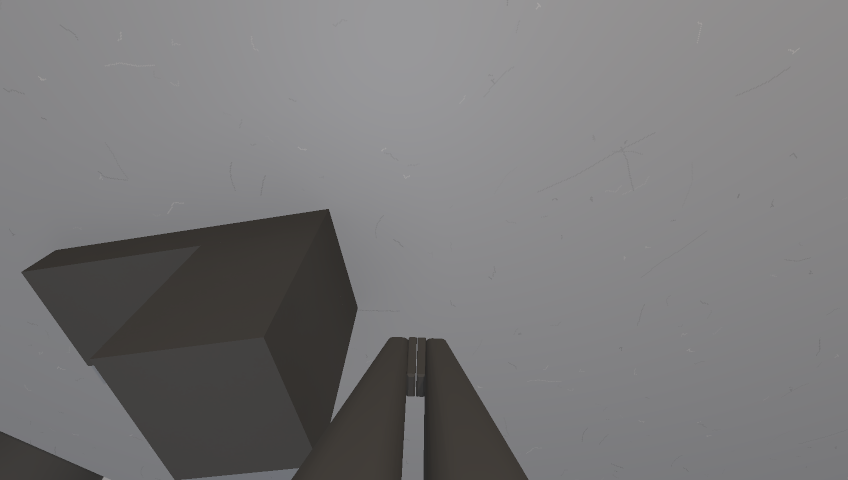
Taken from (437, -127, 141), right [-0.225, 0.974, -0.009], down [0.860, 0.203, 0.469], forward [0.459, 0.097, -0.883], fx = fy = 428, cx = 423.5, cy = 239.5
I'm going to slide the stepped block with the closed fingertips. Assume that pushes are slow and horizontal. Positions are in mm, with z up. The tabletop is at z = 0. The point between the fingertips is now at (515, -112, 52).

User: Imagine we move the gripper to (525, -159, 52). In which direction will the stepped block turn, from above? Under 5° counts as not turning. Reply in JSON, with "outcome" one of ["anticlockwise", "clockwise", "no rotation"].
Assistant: {"outcome": "anticlockwise"}

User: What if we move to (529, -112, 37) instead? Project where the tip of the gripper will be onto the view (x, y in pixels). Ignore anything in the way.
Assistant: (409, 344)
